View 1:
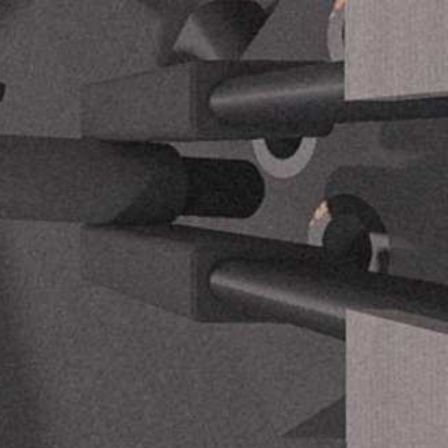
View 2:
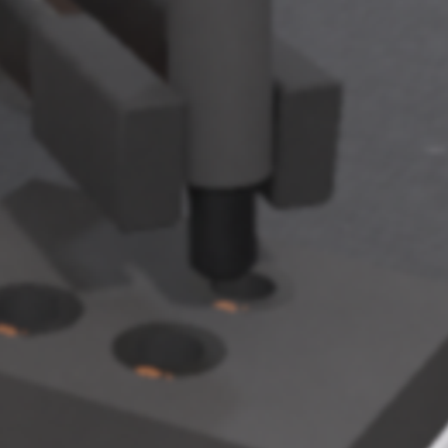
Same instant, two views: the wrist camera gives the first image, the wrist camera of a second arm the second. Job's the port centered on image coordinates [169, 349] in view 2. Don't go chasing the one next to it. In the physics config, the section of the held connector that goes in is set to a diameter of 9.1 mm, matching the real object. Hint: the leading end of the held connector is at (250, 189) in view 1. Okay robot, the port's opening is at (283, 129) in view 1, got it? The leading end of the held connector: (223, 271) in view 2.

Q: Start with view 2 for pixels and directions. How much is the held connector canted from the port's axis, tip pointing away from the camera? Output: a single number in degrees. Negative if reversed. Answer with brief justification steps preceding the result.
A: Tip at (223, 271)
30 mm back along its center line: (220, 42)
If it were straight, that would be at (233, 45)
The difference has a component of 2.6 px farther from the camera
At about 2.77 px/mm, that's 2.6 / 2.77 = 0.9 mm
Its rear end leans asin(0.9 / 30) = 2° that way, so its tip points closer to the camera
Answer: -2
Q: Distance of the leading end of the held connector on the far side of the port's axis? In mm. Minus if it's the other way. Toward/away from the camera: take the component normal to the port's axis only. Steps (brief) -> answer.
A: View 2: tip at (223, 271), port at (169, 349)
View 1: tip at (250, 189), port at (283, 129)
Let g be the gap along the axis, d the offset away from view 2's camera, and s the offset to the right in view 2
s ≈ 6.7 mm
In view 2 it looks 10.4 mm out along the axis: 0.88 g + 0.47 d - 0.01 s = 10.4
In view 1 it looks 3.8 mm out along the axis: 0.83 g - 0.52 d + 0.22 s = 3.8
Solving: g = 7.7 mm, d = 7.8 mm
Answer: 7.8
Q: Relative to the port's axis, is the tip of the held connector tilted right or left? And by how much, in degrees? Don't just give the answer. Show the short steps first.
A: Tip at (223, 271)
30 mm back along its center line: (220, 42)
If it were straight, that would be at (233, 45)
The difference has a component of 13.4 px left
At about 8.21 px/mm, that's 13.4 / 8.21 = 1.6 mm
Its rear end leans asin(1.6 / 30) = 3° that way, so its tip points right
Answer: Right, 3 degrees
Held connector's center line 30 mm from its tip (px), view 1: (58, 179)
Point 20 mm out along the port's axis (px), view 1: (156, 127)
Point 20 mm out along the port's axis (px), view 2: (173, 205)
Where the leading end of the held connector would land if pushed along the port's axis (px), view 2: (220, 323)
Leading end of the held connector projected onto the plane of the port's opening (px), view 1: (301, 190)
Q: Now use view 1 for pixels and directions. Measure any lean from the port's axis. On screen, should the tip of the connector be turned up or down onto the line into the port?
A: up
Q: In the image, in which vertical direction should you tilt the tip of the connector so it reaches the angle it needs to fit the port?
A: Up
